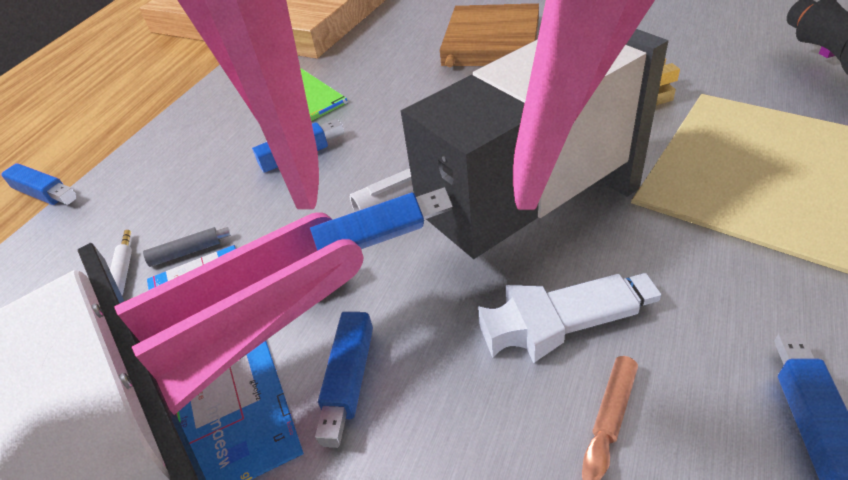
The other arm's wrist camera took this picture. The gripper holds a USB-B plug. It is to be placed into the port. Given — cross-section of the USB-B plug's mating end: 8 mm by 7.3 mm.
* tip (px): [448, 199]
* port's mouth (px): [446, 173]
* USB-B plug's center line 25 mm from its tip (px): [385, 221]
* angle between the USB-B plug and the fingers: 18°
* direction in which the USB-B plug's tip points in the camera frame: [0.94, -0.33, 0.12]
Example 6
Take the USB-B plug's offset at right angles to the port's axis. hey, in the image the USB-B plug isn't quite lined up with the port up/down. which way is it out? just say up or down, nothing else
down
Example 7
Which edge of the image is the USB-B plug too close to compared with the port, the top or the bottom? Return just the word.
bottom
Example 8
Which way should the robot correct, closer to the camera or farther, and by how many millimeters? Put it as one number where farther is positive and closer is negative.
-4.7 mm
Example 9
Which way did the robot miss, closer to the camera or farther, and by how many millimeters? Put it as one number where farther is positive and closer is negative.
+4.7 mm
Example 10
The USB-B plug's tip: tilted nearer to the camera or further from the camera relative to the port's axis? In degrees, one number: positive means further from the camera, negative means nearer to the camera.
-14
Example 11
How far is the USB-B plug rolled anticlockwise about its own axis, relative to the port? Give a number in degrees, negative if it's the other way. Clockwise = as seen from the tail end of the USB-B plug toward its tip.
-32
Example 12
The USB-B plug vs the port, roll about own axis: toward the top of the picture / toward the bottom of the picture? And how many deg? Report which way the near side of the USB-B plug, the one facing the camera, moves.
32° down
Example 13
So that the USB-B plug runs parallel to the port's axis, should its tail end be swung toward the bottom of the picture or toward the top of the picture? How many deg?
11° down
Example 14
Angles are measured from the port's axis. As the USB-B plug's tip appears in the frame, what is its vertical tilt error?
Tip tilted down
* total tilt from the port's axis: 18°
